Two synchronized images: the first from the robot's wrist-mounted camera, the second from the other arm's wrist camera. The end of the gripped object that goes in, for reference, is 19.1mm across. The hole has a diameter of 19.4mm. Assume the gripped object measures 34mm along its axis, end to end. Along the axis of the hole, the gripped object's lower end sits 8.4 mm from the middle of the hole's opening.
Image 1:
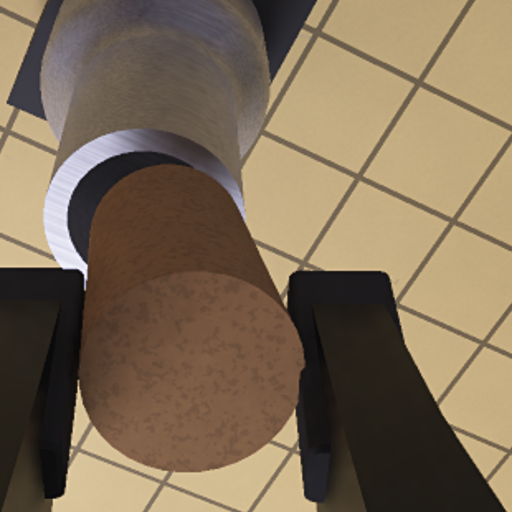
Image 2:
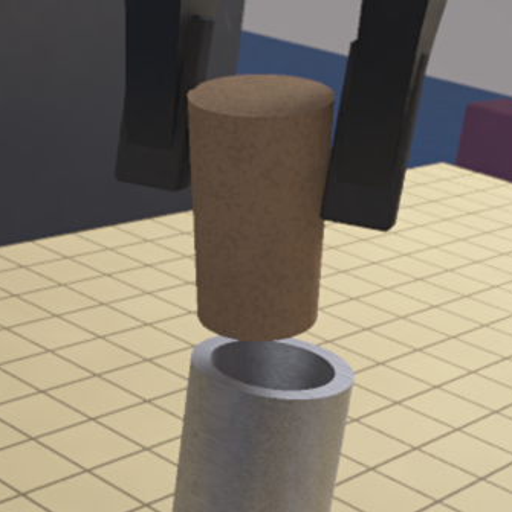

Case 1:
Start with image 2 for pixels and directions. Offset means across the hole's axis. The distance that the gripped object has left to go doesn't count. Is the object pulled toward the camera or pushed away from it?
pulled

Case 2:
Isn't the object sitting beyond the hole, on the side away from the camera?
No

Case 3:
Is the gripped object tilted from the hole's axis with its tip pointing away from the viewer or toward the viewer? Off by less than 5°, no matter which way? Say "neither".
away

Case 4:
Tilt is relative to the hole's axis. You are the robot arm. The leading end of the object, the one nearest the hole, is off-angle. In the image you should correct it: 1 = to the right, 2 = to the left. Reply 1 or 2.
2

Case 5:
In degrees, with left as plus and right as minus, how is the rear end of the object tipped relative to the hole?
+6.3°
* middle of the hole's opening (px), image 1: (144, 222)
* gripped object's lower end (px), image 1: (167, 237)
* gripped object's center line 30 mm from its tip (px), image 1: (188, 356)
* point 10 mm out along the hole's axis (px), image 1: (141, 262)
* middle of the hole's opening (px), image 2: (272, 364)
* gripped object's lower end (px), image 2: (257, 314)
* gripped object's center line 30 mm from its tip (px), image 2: (260, 120)
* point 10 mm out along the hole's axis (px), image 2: (281, 303)
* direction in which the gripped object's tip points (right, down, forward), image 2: [0.02, 0.88, 0.47]
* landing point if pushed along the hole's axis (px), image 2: (249, 365)
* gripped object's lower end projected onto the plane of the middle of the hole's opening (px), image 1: (168, 205)

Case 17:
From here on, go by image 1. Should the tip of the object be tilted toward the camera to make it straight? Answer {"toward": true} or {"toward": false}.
{"toward": true}

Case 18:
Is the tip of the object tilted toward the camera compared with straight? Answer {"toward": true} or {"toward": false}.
{"toward": false}
